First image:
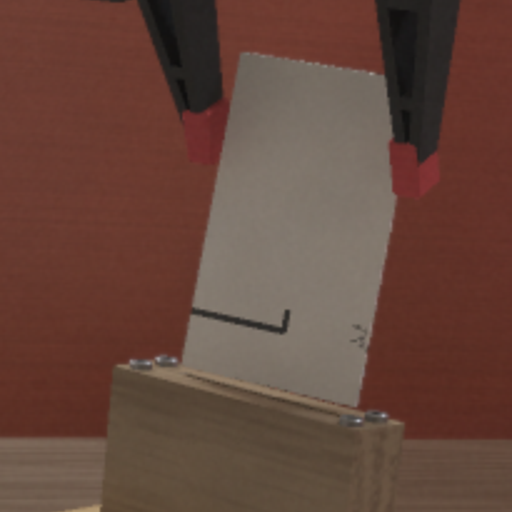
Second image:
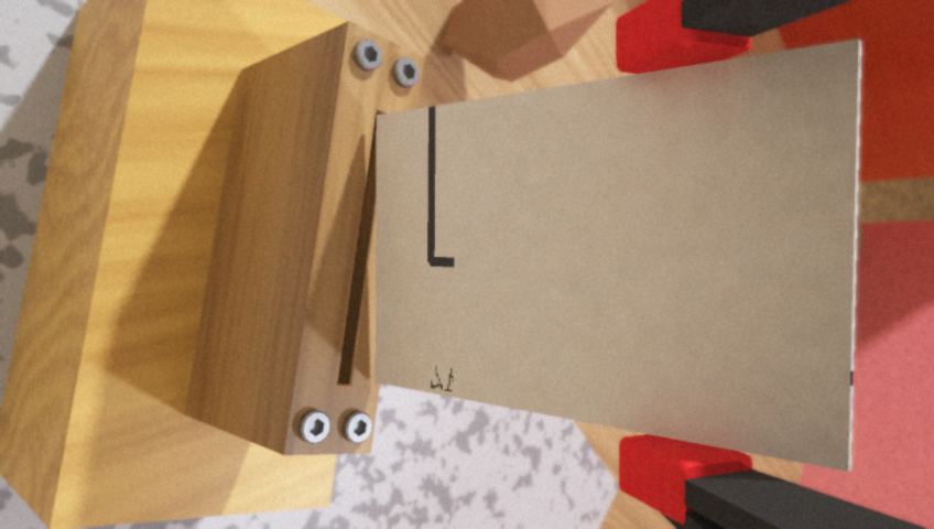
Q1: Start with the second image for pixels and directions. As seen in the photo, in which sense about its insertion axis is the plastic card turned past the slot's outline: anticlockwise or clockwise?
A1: anticlockwise
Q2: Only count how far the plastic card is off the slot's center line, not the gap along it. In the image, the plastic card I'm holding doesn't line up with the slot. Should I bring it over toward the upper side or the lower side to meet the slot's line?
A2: upper
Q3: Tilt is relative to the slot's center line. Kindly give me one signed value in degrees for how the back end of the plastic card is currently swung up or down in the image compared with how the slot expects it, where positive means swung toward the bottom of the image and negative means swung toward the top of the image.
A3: +2°
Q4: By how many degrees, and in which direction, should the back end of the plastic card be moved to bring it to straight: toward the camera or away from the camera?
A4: 8°, toward the camera
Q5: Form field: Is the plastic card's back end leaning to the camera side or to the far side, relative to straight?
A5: The back end leans 8° to the far side.
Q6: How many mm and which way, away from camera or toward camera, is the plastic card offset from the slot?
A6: 2 mm away from the camera.
